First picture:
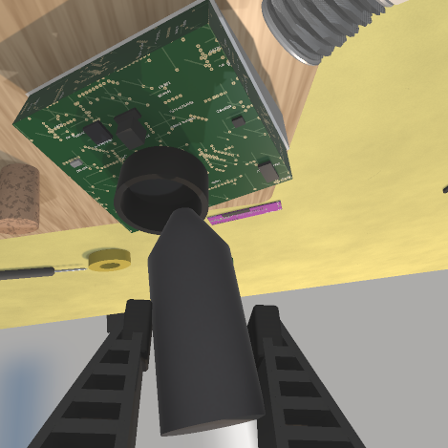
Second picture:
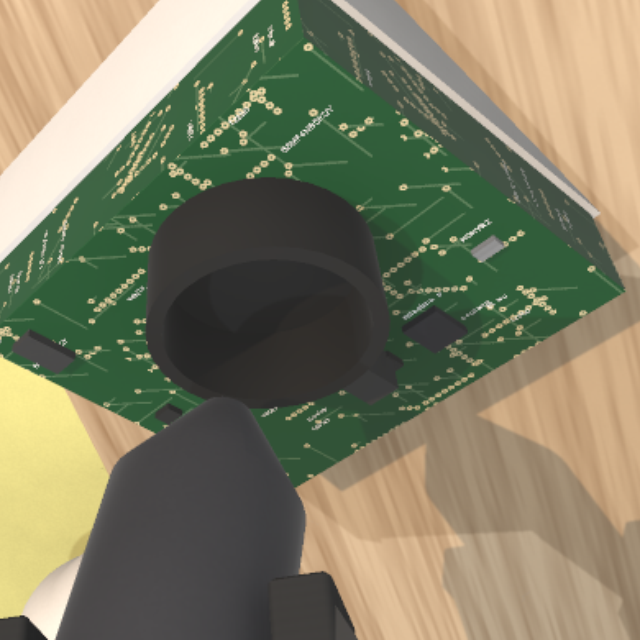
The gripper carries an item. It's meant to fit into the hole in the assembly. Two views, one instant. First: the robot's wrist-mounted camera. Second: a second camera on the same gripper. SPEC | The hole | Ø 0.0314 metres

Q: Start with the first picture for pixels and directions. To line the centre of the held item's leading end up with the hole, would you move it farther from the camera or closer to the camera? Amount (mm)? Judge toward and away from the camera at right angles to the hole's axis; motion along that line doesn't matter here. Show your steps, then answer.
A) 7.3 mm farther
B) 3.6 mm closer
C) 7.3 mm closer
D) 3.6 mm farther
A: The first picture: tip at (182, 213), hole at (161, 207)
The second picture: tip at (226, 415), hole at (266, 334)
Let g be the gap along the axis, d the offset away from the first picture's camera, and s the offset to the right in the first picture
s ≈ 8.1 mm
In the first picture it looks 1.5 mm out along the axis: 0.77 g + 0.63 d - 0.02 s = 1.5
In the second picture it looks 11.6 mm out along the axis: 0.75 g - 0.65 d + 0.1 s = 11.6
Solving: g = 8.1 mm, d = -7.3 mm
Answer: A
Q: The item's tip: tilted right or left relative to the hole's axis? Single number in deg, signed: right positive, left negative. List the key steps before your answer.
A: Tip at (182, 213)
50 mm back along its center line: (205, 368)
If it were straight, that would be at (173, 363)
The difference has a component of 34.1 px right
At about 3.69 px/mm, that's 34.1 / 3.69 = 9.2 mm
Its back end leans asin(9.2 / 50) = 11° that way, so its tip points left
Answer: -11
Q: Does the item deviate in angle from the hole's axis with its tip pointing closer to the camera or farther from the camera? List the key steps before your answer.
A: If it were straight, the item would be seen about 51° from end-on
It's seen about 59° from end-on
Its back end leans 59 - 51 = 8° farther from the camera, so its tip points closer to the camera
Answer: closer
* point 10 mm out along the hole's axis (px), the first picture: (158, 228)
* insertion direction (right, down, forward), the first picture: [0.01, -0.69, 0.73]
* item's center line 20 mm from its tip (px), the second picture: (200, 527)
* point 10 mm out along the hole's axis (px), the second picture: (271, 387)
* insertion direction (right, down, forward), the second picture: [0.01, -0.69, 0.73]
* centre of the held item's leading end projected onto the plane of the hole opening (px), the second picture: (224, 373)
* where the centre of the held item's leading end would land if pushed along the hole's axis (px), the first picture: (183, 196)
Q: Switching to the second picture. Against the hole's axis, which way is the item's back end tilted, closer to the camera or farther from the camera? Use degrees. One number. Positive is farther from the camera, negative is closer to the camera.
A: -5
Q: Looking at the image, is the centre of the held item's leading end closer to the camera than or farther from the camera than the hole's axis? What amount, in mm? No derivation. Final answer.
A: 8.5 mm farther
